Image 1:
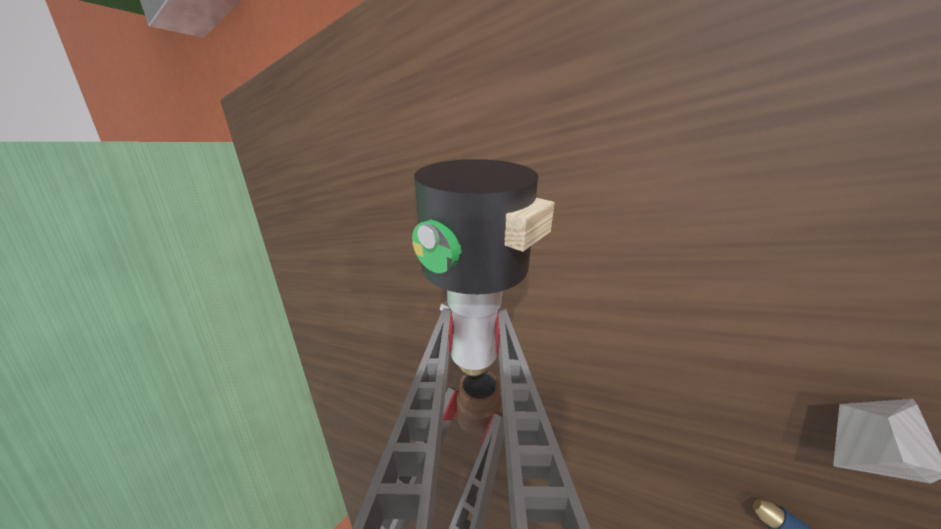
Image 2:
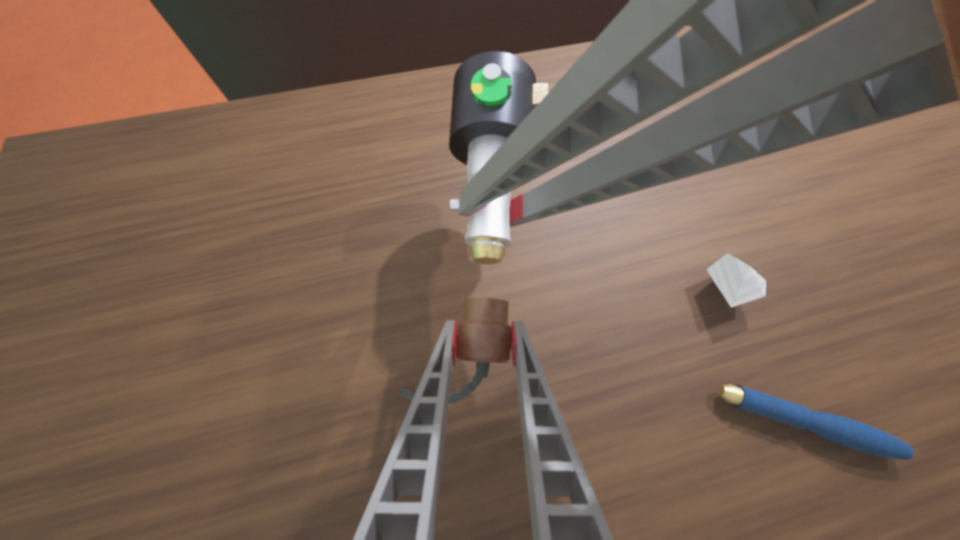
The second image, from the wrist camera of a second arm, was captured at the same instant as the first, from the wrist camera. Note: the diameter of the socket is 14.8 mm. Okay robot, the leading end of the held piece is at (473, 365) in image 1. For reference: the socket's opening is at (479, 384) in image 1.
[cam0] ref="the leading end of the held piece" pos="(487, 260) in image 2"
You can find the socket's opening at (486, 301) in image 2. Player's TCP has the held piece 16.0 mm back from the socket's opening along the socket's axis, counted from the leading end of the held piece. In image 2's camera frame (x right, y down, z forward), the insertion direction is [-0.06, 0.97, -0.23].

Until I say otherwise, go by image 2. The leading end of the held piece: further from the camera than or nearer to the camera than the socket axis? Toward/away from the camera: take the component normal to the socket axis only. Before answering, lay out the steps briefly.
Image 2: tip at (487, 260), socket at (486, 301)
Image 1: tip at (473, 365), socket at (479, 384)
Let g be the gap along the axis, d the offset away from image 2's camera, and s the offset to the right in image 2
s ≈ -0.7 mm
In image 2 it looks 16.5 mm out along the axis: 0.99 g - 0.15 d = 16.5
In image 1 it looks 7.7 mm out along the axis: 0.65 g + 0.65 d - 0.4 s = 7.7
Solving: g = 16.0 mm, d = -4.6 mm
Final answer: nearer

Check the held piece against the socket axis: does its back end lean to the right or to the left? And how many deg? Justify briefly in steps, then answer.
Tip at (487, 260)
50 mm back along its center line: (491, 151)
If it were straight, that would be at (493, 152)
The difference has a component of 1.3 px to the left
At about 2.26 px/mm, that's 1.3 / 2.26 = 0.6 mm
Its back end leans asin(0.6 / 50) = 1° that way, so its tip points to the right
Final answer: 1 degree left
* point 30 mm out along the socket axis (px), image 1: (481, 336)
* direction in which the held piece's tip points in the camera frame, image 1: [0.00, 0.86, 0.51]
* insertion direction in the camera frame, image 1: [-0.02, 0.86, 0.51]
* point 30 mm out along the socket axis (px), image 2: (490, 232)
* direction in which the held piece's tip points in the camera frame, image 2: [-0.05, 0.97, -0.23]
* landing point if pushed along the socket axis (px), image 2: (484, 299)
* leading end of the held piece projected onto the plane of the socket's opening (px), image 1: (473, 390)
